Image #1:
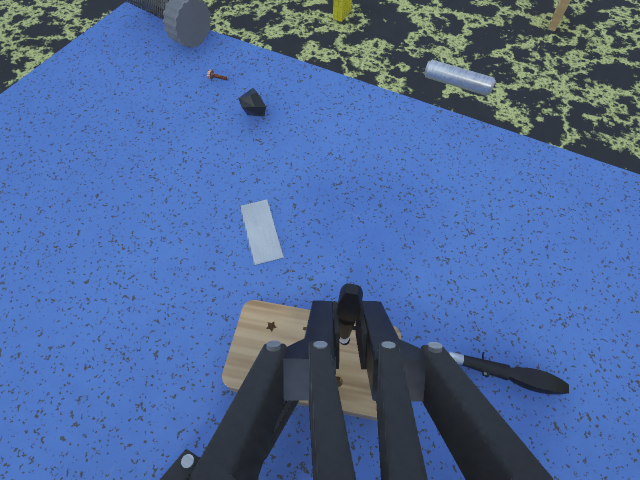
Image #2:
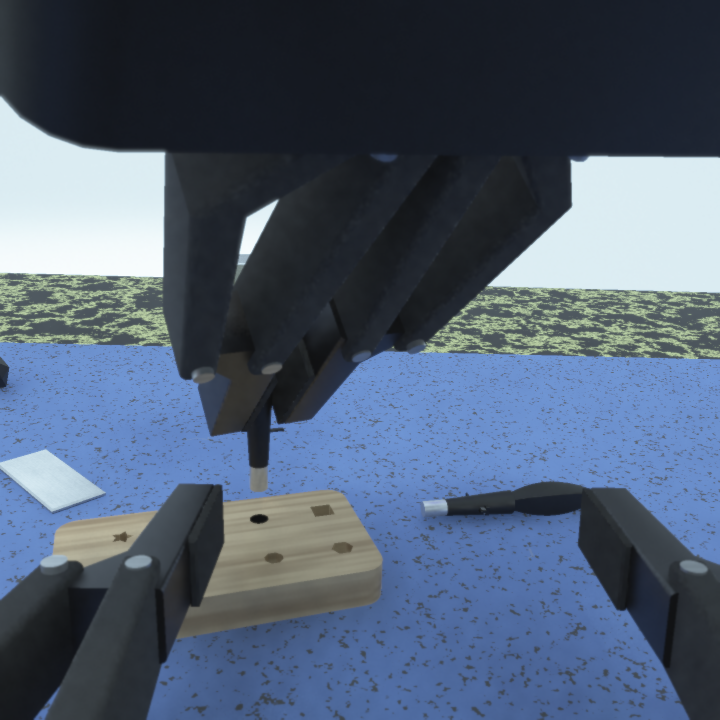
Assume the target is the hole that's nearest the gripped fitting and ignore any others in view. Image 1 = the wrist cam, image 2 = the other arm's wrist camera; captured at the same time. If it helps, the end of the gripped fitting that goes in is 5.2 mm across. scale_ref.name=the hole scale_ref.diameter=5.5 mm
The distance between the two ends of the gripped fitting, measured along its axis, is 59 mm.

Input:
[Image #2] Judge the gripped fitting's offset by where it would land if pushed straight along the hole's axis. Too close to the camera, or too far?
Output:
Too close.

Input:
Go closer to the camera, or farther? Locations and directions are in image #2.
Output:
Farther.
